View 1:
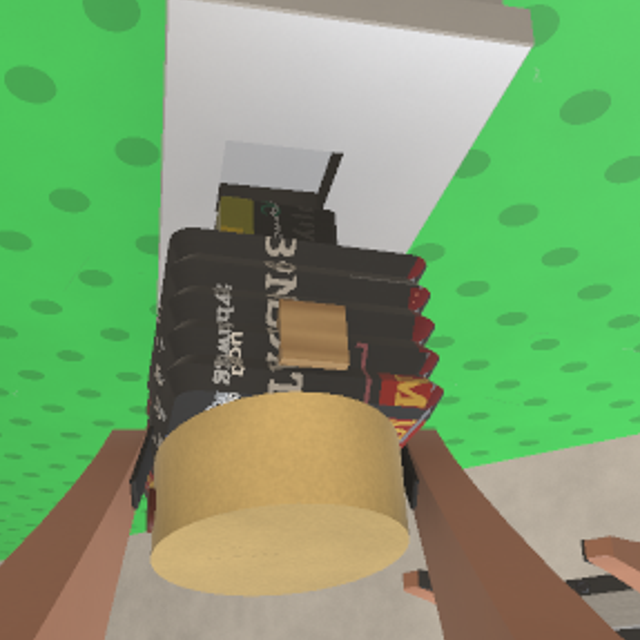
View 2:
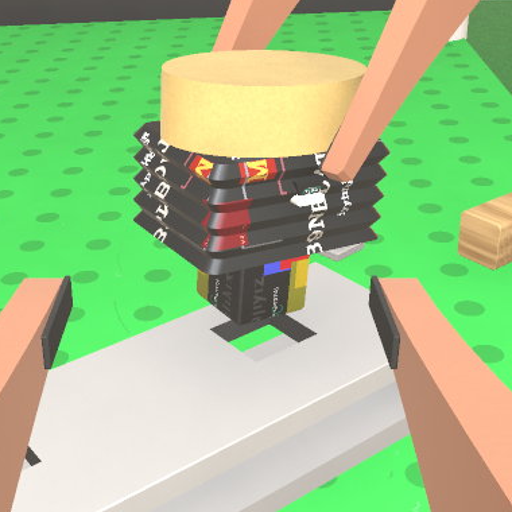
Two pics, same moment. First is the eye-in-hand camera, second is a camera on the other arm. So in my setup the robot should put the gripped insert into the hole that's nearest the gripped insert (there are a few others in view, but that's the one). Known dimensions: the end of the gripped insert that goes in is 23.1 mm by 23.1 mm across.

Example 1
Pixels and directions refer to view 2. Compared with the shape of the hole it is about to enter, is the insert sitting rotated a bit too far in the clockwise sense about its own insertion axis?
Yes
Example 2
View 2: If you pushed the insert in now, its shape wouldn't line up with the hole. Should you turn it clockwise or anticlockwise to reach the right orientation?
Turn it anticlockwise.
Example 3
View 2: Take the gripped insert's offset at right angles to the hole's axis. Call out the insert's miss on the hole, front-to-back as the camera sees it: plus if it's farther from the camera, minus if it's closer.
-1.0 mm
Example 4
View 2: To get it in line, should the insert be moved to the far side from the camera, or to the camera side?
To the far side from the camera, 1.0 mm.
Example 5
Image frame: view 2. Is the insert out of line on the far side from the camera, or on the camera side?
On the camera side, 1.0 mm.
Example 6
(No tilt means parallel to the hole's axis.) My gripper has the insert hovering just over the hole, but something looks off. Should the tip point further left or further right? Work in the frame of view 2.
Further right.
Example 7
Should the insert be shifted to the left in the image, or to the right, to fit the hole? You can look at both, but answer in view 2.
It should be shifted to the right.
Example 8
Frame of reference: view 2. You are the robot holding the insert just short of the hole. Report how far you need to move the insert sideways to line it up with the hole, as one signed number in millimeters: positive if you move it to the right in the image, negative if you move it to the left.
+3.7 mm
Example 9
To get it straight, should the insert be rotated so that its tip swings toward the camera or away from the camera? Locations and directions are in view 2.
Away from the camera
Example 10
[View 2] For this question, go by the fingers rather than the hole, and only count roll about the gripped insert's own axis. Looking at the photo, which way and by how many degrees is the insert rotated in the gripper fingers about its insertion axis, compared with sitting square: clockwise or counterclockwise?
clockwise, 13°
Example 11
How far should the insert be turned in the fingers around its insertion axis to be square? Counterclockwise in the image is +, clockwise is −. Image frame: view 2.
13°
